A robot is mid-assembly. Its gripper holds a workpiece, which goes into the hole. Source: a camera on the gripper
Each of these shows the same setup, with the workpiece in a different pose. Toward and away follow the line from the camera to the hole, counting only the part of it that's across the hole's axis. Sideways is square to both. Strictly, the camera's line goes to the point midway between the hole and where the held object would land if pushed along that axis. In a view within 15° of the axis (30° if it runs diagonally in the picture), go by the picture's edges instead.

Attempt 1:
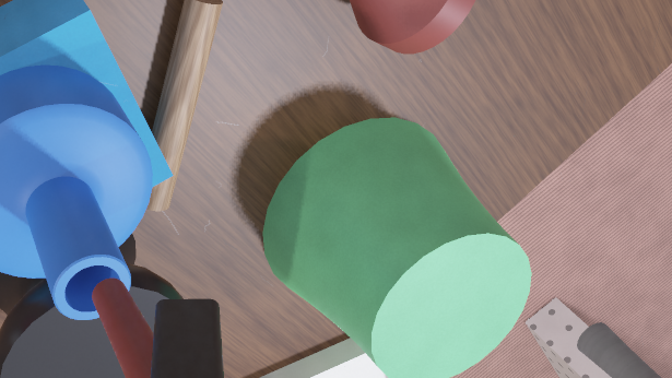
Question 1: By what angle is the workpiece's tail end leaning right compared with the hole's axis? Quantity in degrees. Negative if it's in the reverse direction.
+2

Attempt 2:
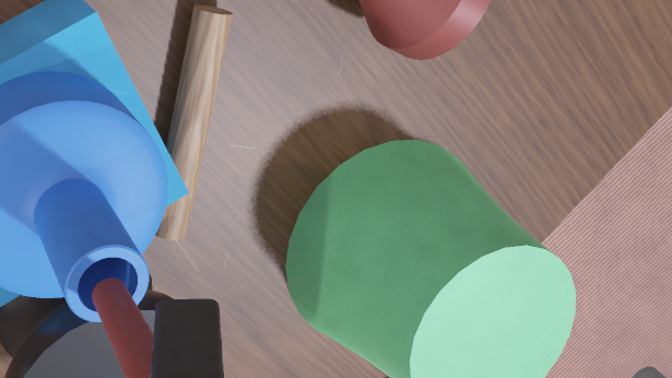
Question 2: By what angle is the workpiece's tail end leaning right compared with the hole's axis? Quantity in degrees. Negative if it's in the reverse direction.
0

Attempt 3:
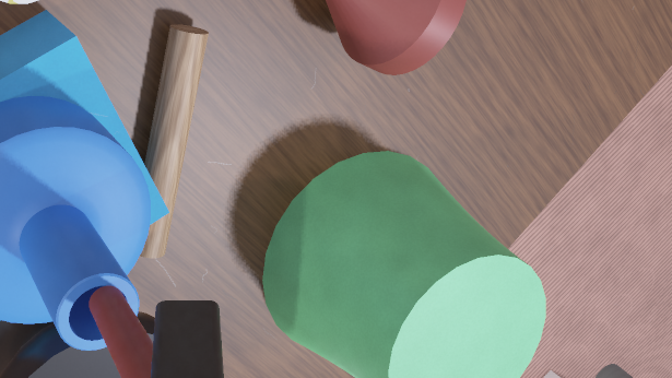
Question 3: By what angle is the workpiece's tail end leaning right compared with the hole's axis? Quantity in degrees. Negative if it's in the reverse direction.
-1

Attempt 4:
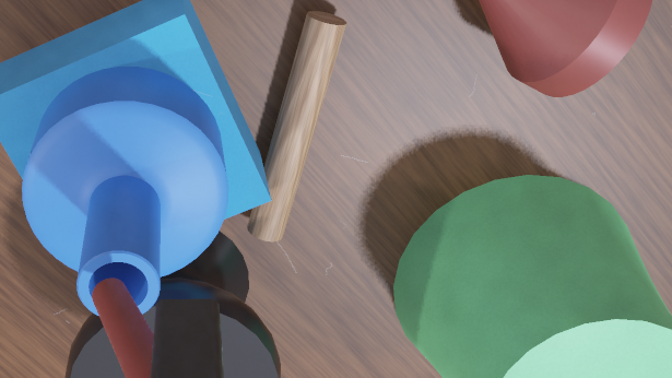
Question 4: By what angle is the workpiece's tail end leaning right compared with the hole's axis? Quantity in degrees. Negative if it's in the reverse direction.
+18

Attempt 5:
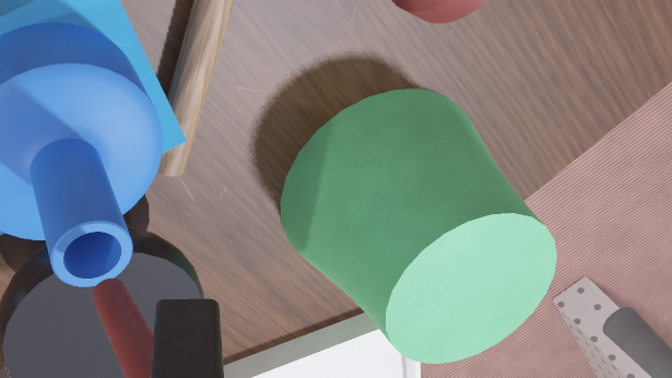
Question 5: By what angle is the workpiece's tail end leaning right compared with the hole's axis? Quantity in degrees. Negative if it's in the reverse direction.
+5

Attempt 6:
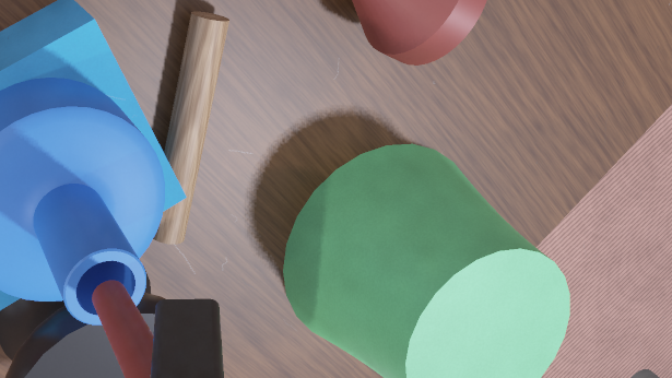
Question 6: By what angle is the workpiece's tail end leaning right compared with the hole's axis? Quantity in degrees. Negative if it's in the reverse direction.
0

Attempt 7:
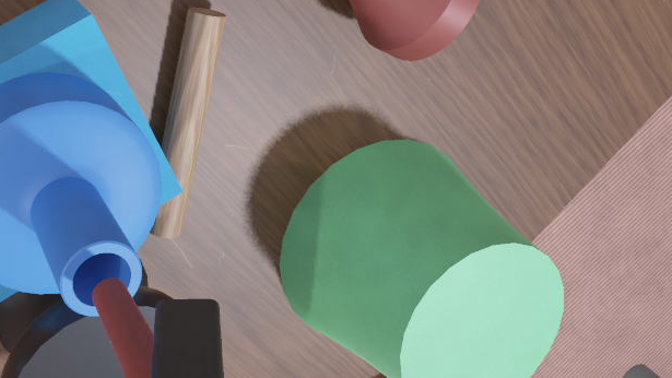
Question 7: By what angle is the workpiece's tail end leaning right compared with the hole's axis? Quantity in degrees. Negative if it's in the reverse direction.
0

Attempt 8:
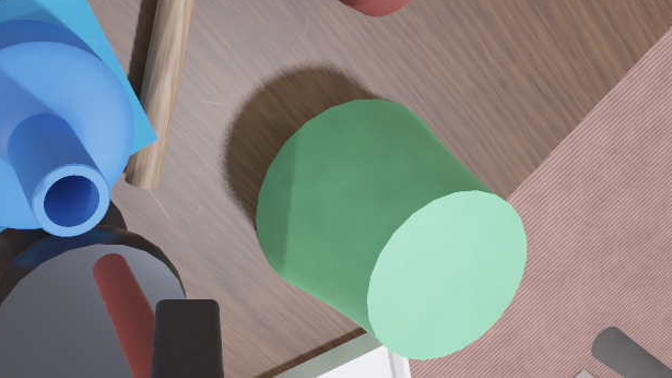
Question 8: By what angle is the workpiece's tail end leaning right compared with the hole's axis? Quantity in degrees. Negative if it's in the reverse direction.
-2
